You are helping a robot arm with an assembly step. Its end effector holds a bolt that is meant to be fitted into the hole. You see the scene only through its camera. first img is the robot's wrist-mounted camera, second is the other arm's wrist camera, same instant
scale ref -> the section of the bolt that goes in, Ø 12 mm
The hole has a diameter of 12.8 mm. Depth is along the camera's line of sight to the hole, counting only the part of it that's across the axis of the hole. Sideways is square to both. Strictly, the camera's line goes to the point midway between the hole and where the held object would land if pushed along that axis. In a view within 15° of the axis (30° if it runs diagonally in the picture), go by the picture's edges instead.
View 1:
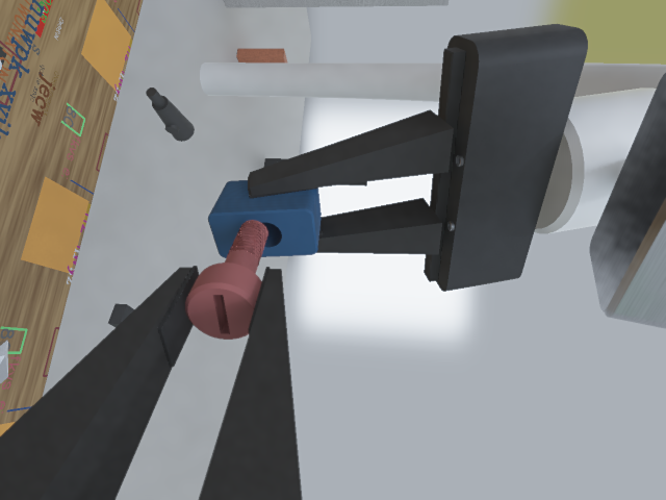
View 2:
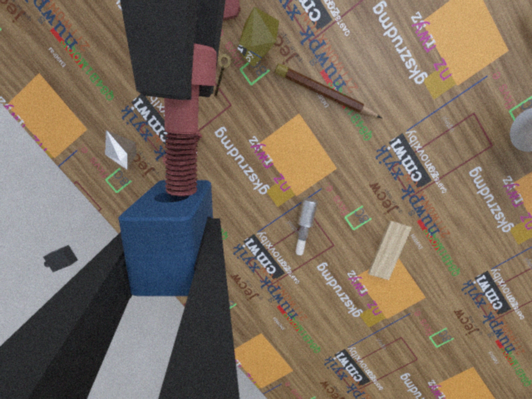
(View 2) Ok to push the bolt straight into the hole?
Not yet. Swing the bolt's rear end 5° left and 3° to the far side, pivoting on its tip. Move the bolt 3.6 mm left and 4.0 mm to the near side. Then slide it straight in.

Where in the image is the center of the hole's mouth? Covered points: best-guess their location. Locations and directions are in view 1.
(266, 235)

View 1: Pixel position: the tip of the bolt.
(254, 231)

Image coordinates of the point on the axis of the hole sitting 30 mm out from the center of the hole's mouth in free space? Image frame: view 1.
(252, 283)

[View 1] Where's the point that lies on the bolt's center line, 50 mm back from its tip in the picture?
(223, 311)

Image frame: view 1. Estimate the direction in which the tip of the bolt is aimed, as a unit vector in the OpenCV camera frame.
[0.02, -0.53, 0.85]

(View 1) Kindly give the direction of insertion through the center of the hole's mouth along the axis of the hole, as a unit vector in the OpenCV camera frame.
[0.03, -0.61, 0.79]

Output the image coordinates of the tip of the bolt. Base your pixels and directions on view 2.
(181, 191)

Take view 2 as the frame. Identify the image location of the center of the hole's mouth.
(172, 196)

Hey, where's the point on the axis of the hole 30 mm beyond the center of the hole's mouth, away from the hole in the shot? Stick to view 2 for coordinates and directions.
(163, 113)

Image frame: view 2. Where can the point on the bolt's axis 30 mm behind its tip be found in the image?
(181, 111)

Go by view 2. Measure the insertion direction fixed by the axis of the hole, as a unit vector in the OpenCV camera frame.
[-0.01, 0.94, 0.34]

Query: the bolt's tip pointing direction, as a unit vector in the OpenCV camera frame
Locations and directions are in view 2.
[-0.10, 0.93, 0.36]

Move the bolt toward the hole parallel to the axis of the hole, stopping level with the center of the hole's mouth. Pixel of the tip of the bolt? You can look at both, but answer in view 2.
(181, 192)

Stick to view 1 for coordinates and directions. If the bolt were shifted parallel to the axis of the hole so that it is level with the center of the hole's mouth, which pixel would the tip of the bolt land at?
(254, 231)
